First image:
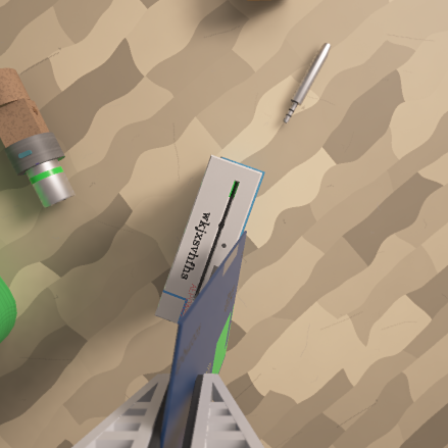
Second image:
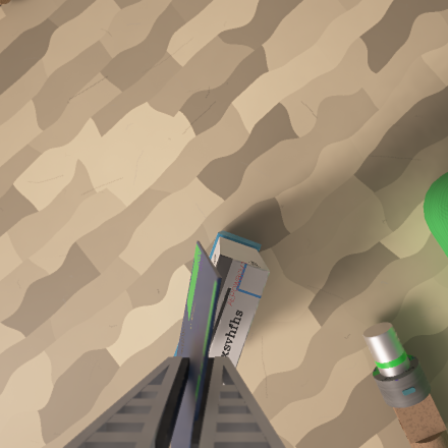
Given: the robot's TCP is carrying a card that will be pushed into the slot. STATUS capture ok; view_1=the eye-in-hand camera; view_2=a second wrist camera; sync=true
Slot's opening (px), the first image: [215, 242]
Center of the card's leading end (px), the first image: [234, 294]
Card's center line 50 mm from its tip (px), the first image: [205, 358]
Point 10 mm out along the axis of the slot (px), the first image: [212, 246]
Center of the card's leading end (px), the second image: [186, 306]
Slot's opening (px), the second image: [208, 349]
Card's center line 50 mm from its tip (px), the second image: [189, 351]
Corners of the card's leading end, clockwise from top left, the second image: [196, 243], [198, 244], [175, 371], [173, 371]
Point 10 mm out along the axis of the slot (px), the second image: [207, 359]
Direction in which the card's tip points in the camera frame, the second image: [-0.17, 0.09, 0.98]
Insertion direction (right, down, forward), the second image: [-0.07, 0.04, 1.00]
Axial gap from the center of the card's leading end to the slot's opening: 6.7 mm
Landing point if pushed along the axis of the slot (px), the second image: [187, 301]
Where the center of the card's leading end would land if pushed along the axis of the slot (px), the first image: [235, 289]
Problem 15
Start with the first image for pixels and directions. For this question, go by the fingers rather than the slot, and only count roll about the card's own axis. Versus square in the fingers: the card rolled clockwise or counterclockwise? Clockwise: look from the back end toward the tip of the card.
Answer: Clockwise
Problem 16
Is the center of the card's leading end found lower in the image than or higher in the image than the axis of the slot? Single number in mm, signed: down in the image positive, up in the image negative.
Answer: 20.2
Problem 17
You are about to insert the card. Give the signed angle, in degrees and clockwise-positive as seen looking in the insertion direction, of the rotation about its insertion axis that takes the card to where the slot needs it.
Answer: +10°
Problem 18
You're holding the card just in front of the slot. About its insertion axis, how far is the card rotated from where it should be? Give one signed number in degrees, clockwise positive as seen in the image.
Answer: -10°
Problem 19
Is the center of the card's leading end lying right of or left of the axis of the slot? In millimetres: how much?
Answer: Right, 8.8 mm
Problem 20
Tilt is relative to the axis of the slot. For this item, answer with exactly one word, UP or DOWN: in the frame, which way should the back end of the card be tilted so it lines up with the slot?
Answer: UP
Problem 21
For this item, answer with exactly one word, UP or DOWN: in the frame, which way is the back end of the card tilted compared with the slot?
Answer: DOWN
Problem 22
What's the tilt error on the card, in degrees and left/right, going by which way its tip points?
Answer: 6° right
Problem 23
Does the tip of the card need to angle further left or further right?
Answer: Further left
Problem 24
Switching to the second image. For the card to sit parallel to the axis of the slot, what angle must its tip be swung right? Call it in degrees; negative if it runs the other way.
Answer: 5
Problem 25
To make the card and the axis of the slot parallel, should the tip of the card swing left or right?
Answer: Right
